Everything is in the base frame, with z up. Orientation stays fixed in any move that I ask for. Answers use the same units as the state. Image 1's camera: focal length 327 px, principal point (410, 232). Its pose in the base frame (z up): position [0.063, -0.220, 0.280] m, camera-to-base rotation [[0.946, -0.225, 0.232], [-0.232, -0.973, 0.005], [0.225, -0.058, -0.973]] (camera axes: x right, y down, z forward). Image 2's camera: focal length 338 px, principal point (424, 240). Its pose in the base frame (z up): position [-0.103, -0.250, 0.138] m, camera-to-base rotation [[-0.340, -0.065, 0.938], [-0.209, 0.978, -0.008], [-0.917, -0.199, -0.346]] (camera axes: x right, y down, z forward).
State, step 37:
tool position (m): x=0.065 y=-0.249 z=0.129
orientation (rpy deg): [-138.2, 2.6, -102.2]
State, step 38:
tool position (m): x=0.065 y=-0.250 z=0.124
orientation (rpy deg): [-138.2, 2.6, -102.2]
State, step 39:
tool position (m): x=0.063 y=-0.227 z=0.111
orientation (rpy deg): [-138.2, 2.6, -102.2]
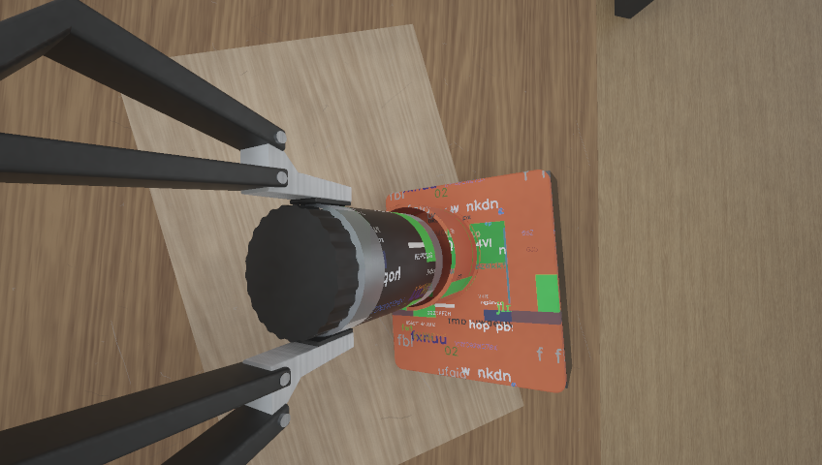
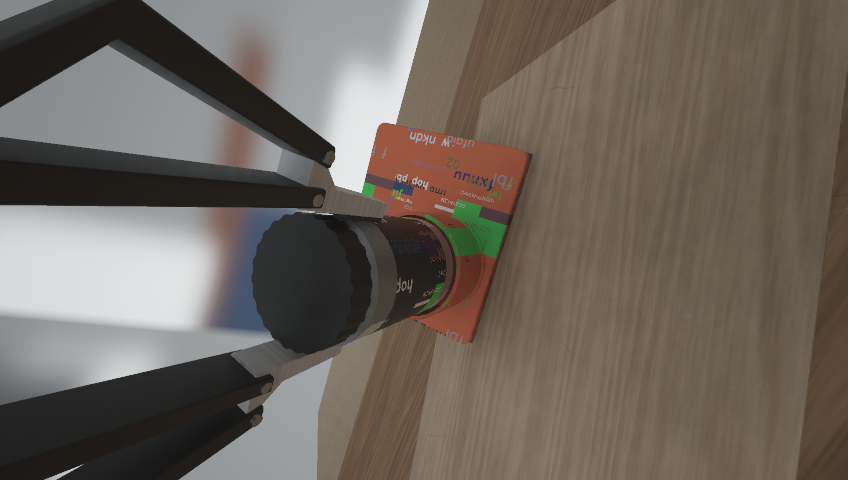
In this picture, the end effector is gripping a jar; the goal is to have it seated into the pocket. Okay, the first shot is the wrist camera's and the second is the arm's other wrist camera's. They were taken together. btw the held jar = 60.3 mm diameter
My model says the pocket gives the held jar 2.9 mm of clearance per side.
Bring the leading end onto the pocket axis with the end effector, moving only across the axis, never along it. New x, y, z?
x=0.065 y=-0.226 z=0.112
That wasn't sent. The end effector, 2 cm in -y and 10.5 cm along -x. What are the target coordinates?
x=-0.042 y=-0.247 z=0.111
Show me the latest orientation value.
[-138.2, 2.6, -102.2]
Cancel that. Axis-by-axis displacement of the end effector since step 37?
x=-0.002 y=0.022 z=-0.018
